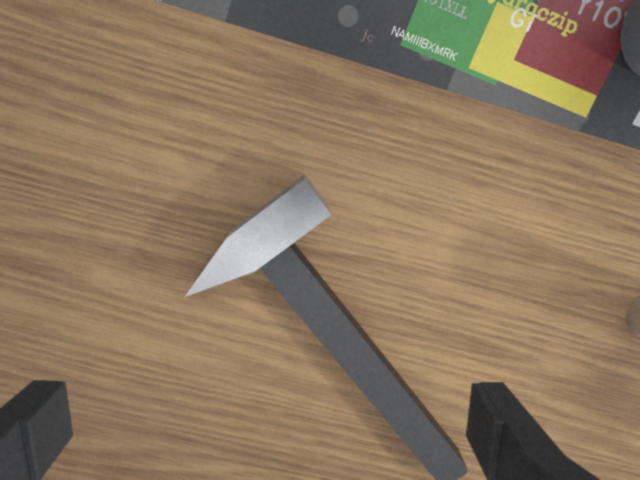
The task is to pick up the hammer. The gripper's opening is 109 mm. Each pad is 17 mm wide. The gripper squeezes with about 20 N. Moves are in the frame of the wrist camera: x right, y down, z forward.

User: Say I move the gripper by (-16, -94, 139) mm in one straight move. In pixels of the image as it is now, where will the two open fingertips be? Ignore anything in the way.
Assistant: (173, 155) and (362, 158)

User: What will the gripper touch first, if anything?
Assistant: Nothing
